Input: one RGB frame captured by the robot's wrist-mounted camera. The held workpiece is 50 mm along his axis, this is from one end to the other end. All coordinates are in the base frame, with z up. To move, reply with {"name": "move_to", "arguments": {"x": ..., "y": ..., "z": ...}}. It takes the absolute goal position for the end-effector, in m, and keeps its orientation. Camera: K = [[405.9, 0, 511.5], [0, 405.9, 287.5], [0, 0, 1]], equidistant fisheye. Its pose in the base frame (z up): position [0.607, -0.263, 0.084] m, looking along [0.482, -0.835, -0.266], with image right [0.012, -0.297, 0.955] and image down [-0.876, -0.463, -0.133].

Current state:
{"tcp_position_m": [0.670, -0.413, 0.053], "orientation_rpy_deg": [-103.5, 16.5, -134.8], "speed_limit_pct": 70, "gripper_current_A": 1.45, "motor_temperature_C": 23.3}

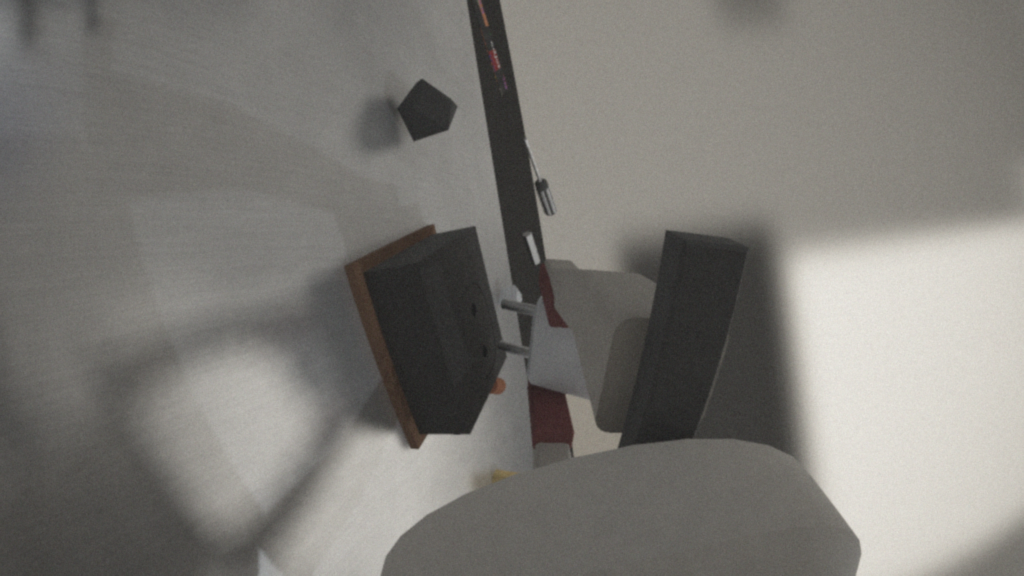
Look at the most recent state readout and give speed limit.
70%

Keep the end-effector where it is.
{"name": "move_to", "arguments": {"x": 0.670, "y": -0.413, "z": 0.053}}

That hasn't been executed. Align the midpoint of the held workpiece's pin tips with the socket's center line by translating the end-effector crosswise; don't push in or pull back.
{"name": "move_to", "arguments": {"x": 0.667, "y": -0.411, "z": 0.053}}
